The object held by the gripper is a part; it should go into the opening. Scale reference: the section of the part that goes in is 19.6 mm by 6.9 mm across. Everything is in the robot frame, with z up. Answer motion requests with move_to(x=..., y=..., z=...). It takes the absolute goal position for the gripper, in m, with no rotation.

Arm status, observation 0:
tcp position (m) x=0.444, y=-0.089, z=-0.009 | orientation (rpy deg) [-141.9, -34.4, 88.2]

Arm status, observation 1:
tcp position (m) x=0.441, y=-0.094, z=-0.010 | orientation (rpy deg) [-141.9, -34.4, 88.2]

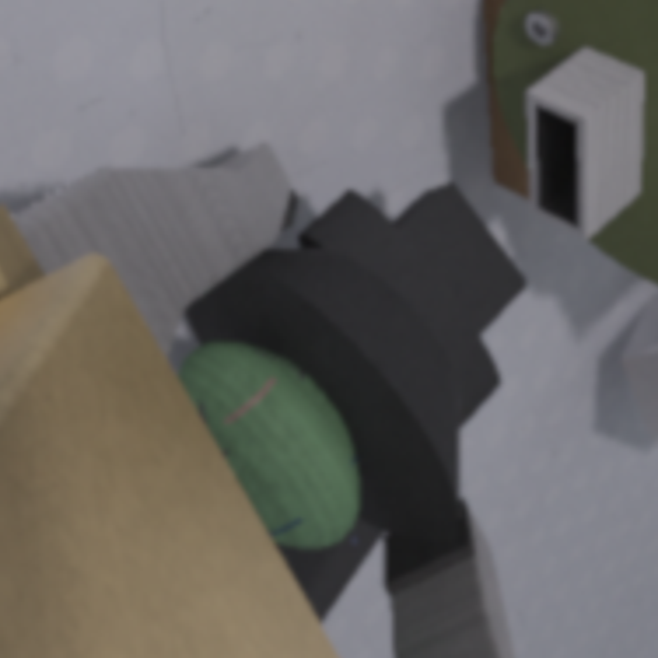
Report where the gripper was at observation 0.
x=0.444, y=-0.089, z=-0.009

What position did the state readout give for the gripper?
x=0.441, y=-0.094, z=-0.010
